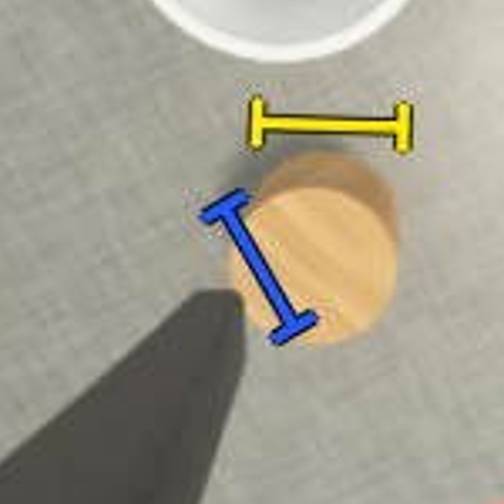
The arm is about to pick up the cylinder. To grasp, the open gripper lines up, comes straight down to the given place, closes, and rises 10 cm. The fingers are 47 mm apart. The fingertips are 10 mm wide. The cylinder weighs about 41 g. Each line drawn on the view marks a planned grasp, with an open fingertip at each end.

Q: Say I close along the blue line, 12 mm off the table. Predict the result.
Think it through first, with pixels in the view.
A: Open fingertips: (224, 206) and (294, 327)
Way in: clear.
The fingers overlap it by 23 mm from their tips.
They meet a corner or a slope.
That's too steep for friction to hold.
Answer: It slips out as the fingers close.
